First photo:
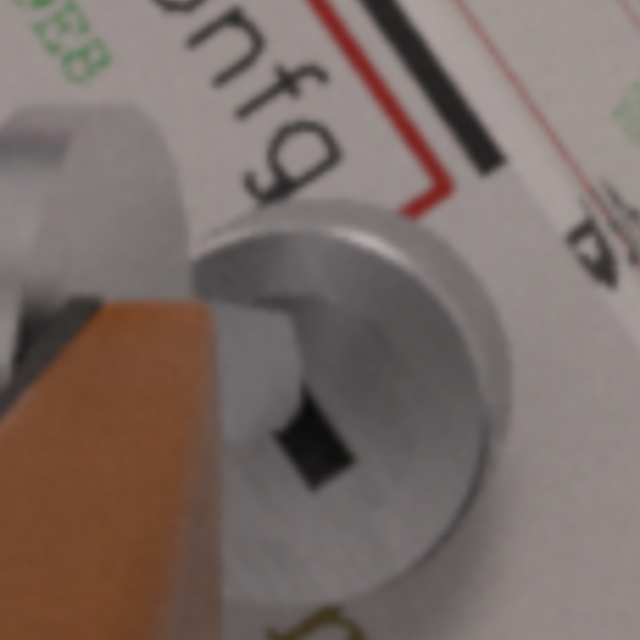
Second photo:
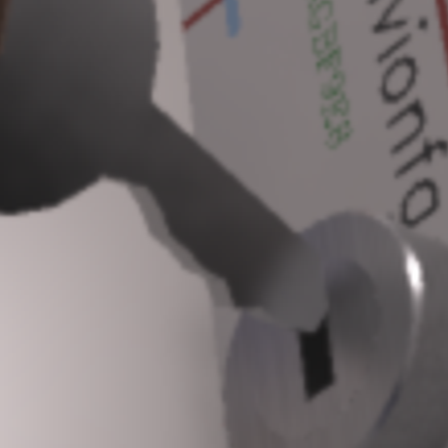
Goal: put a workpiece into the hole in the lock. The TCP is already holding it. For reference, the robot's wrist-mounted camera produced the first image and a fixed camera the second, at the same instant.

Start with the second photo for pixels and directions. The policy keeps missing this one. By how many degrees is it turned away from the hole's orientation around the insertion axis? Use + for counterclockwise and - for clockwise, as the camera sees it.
-35°
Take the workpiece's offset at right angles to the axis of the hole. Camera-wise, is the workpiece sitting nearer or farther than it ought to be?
farther
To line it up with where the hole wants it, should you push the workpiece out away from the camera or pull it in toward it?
Pull in
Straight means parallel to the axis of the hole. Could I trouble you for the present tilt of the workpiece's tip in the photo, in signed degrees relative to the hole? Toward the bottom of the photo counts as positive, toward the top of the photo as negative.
+16°
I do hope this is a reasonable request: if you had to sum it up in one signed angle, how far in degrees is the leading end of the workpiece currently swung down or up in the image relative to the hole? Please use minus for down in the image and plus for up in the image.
-16°
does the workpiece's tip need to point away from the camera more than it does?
yes
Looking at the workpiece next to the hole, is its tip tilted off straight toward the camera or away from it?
Its tip is tilted off toward the camera.
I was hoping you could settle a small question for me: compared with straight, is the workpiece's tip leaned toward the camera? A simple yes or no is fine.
Yes
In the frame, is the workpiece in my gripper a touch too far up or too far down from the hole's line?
up
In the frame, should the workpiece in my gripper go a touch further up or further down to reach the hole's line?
down
